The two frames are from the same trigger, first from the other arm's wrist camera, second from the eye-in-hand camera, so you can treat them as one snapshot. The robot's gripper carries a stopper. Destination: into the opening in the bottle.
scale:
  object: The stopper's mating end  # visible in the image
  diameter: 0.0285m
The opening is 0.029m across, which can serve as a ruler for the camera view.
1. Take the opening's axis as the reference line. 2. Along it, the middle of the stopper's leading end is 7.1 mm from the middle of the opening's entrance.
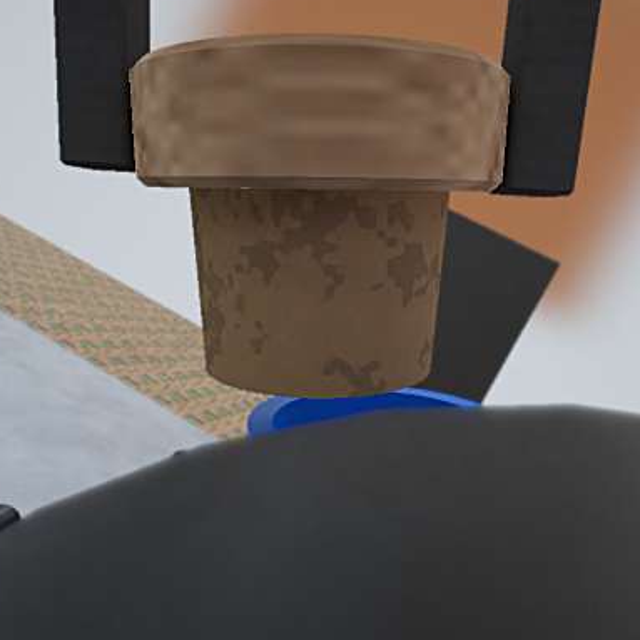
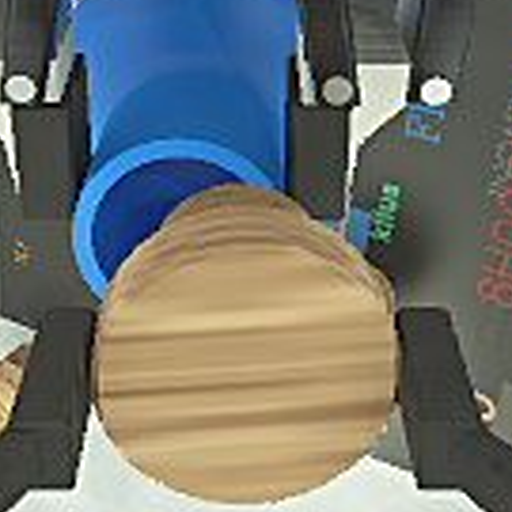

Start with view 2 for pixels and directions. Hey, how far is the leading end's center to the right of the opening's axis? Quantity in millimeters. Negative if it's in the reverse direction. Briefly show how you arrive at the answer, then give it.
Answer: Leading end at (237, 262), opening at (181, 239)
Gap along the axis ≈ 7.1 mm
Pushed straight in, it lands at (238, 241)
Its miss has a component of 56.9 px right
Scale that way ≈ 6.21 px/mm
Offset = 56.9 / 6.21 = 9.2 mm
=> 9.2
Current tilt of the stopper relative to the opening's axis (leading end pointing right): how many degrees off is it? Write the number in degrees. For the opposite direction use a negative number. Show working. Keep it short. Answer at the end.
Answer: Leading end at (237, 262)
30 mm back along its center line: (246, 373)
If it were straight, that would be at (236, 374)
The difference has a component of 10.6 px right
At about 7.74 px/mm, that's 10.6 / 7.74 = 1.4 mm
Its rear end leans asin(1.4 / 30) = 3° that way, so its leading end points left
=> -3
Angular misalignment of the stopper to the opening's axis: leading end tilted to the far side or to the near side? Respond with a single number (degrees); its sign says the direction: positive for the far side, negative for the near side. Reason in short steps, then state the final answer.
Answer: Leading end at (237, 262)
30 mm back along its center line: (246, 373)
If it were straight, that would be at (236, 374)
The difference has a component of 1.2 px to the near side
At about 6.51 px/mm, that's 1.2 / 6.51 = 0.2 mm
Its rear end leans asin(0.2 / 30) = 0° that way
=> 0
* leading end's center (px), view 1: (318, 364)
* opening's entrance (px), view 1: (388, 425)
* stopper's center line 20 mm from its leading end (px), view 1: (319, 194)
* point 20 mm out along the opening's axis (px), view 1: (403, 263)
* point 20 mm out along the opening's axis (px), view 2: (173, 304)
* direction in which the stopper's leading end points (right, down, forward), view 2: [-0.05, -0.39, 0.92]
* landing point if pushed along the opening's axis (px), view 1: (315, 420)
